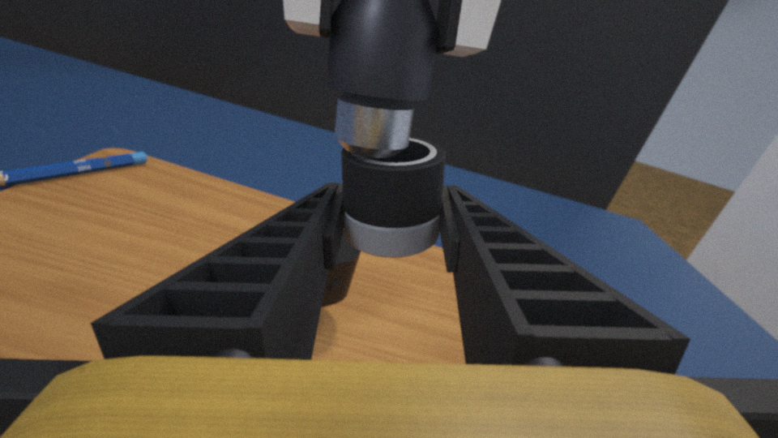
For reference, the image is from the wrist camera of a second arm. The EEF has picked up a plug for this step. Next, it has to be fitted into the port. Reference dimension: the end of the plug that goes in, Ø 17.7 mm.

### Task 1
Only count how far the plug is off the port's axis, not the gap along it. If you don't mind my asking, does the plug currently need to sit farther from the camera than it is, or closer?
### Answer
farther
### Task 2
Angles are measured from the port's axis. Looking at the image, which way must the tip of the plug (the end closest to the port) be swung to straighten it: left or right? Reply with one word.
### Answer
right
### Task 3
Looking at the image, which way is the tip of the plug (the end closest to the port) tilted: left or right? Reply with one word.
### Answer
left
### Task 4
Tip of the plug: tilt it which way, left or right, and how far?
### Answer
7° to the right
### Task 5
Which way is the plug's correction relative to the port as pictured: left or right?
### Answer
Right
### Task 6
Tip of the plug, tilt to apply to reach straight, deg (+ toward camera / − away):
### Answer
-5°
